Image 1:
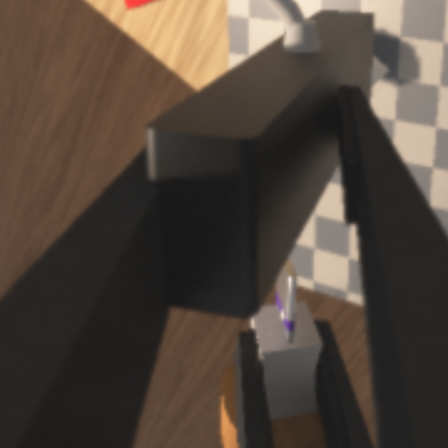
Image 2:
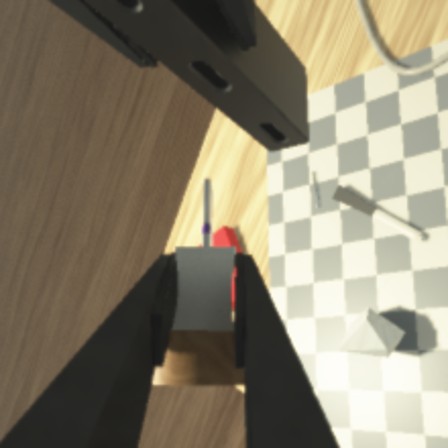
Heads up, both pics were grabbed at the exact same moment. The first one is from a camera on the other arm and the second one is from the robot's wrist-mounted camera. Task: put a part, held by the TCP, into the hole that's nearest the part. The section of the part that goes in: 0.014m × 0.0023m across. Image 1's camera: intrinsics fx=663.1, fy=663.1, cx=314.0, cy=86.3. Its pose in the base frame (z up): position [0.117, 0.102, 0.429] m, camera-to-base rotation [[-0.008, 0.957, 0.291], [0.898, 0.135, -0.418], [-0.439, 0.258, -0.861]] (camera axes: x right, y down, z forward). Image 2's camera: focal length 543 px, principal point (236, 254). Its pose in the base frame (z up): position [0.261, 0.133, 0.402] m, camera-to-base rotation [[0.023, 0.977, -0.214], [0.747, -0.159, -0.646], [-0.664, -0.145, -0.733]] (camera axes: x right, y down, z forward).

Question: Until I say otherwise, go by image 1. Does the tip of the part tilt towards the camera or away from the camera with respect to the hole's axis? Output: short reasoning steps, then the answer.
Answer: Tip at (287, 263)
50 mm back along its center line: (280, 417)
If it were straight, that would be at (286, 424)
The difference has a component of 7.4 px away from the camera
At about 2.73 px/mm, that's 7.4 / 2.73 = 2.7 mm
Its rear end leans asin(2.7 / 50) = 3° that way, so its tip points towards the camera
So: towards
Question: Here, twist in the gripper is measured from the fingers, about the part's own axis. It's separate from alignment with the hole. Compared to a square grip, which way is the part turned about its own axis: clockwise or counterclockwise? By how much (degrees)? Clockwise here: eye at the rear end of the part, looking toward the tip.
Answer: 1° counterclockwise
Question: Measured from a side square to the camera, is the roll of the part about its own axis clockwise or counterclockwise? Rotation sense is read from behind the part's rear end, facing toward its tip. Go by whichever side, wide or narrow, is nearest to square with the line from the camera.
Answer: clockwise
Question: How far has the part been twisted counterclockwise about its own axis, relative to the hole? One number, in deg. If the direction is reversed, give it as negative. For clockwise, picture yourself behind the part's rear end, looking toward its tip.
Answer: -29
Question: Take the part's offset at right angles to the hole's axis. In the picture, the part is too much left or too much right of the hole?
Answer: Too much left
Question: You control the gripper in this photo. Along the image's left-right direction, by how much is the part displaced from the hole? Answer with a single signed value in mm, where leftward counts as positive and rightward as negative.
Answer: +2.8 mm
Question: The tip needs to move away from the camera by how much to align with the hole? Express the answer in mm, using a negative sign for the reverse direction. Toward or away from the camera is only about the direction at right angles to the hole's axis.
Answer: -7.7
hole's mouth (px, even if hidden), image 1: (300, 170)
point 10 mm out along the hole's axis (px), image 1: (299, 209)
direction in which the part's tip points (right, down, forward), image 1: [0.05, -0.95, -0.32]
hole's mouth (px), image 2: (210, 77)
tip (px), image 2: (208, 185)
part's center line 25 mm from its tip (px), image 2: (206, 273)
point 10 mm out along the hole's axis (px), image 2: (210, 110)
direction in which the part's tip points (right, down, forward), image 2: [0.01, -0.99, 0.17]
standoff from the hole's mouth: 28.7 mm
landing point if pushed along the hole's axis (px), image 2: (209, 92)
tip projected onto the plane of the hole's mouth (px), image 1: (288, 157)
